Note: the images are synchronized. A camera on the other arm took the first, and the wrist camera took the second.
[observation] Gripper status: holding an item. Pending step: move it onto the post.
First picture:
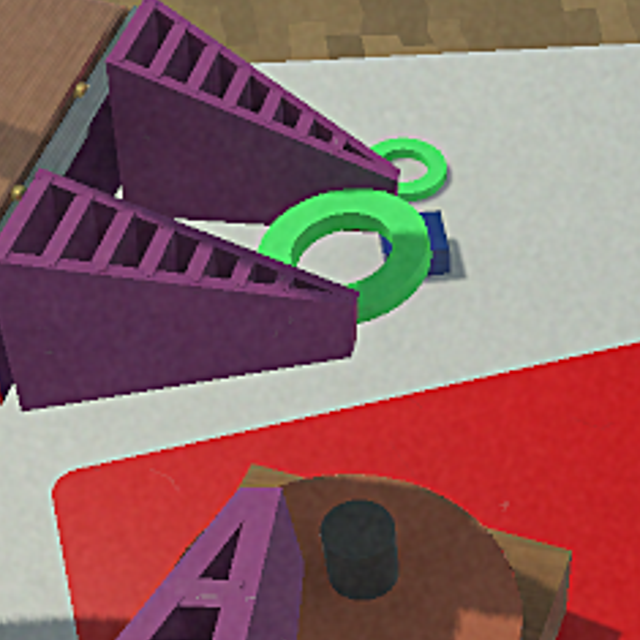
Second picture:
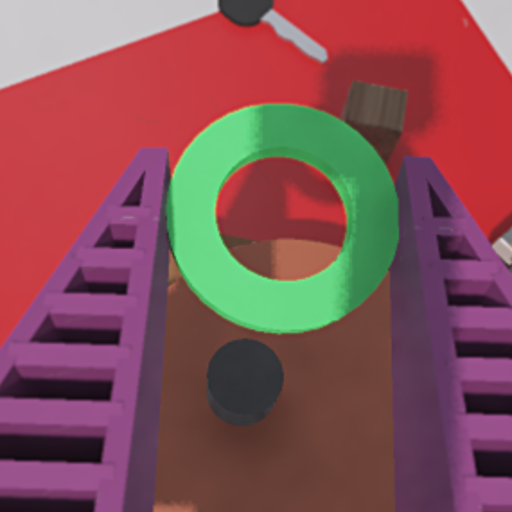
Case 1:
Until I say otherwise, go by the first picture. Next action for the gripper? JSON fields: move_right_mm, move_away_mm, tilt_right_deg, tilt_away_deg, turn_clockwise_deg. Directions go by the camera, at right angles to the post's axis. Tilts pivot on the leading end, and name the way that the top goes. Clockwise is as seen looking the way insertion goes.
{"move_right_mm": -5.4, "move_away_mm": 2.0, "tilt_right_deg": 8, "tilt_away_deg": 0, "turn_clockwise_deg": 0}
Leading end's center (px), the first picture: (346, 264)
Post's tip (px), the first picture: (357, 529)
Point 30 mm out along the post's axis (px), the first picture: (347, 456)
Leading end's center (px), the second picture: (280, 220)
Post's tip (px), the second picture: (245, 376)
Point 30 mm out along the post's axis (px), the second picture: (252, 349)
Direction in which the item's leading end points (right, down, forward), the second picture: [-0.09, 0.24, 0.97]
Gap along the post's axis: 92.4 mm
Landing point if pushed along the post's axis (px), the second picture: (246, 354)
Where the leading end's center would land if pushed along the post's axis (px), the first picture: (378, 532)

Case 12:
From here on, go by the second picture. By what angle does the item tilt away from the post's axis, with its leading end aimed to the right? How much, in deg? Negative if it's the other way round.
-2
